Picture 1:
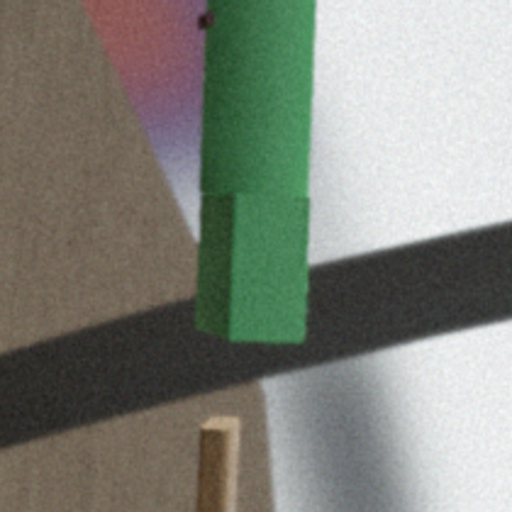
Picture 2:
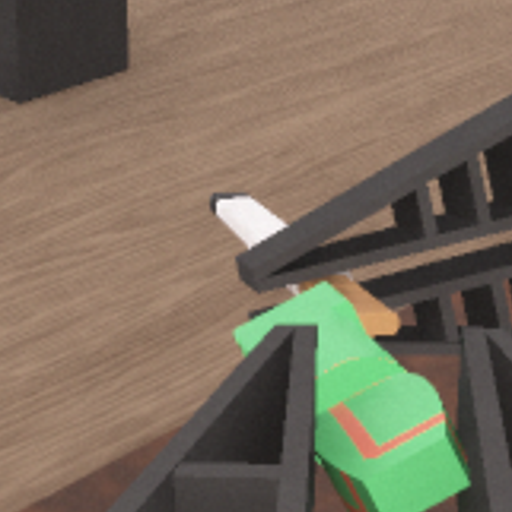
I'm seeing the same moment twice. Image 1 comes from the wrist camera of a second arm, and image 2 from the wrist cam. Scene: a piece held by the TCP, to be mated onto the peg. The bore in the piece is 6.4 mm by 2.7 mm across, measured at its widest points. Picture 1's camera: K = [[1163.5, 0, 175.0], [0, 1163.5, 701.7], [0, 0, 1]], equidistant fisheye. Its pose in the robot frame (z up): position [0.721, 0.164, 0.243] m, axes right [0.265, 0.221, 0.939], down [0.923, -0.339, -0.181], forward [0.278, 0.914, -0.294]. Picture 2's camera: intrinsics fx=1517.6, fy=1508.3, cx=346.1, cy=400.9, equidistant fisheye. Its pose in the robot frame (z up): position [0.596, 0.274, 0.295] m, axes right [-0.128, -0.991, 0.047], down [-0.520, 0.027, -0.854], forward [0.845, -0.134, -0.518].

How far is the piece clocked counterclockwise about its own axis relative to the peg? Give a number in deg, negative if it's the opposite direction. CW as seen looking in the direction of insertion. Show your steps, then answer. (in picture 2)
Across its leading end, its midline runs from (246, 359) to (341, 308)
Matched to the peg, that would run from (240, 336) to (347, 332)
So it's rolled about 27° counterclockwise
=> 27

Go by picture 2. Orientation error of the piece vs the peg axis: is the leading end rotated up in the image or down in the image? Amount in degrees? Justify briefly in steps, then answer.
Leading end at (294, 334)
50 mm back along its center line: (411, 476)
If it were straight, that would be at (411, 476)
The difference has a component of 0.0 px up in the image
At about 15.18 px/mm, that's 0.0 / 15.18 = 0.0 mm
Its back end leans asin(0.0 / 50) = 0° that way
=> 0 degrees

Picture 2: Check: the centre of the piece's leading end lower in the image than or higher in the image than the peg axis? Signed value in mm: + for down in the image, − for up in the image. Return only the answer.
-0.4

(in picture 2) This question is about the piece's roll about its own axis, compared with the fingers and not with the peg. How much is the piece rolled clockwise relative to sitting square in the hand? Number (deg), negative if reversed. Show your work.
Across its leading end, its midline runs from (246, 359) to (341, 308)
Square in the fingers, that would run from (240, 335) to (347, 333)
So it's rolled about 28° counterclockwise
=> -28
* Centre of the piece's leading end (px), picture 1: (247, 335)
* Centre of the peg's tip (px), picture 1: (220, 423)
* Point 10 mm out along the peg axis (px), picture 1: (226, 293)
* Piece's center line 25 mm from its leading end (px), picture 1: (260, 38)
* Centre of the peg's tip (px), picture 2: (368, 324)
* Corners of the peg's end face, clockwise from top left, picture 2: (338, 314), (398, 312), (398, 334), (338, 337)
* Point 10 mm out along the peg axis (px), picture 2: (389, 343)
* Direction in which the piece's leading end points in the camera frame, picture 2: [-0.18, -0.22, 0.96]
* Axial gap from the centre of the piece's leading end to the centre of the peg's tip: 6.1 mm
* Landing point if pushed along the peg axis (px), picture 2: (284, 323)
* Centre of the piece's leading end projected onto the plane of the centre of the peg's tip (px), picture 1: (243, 407)
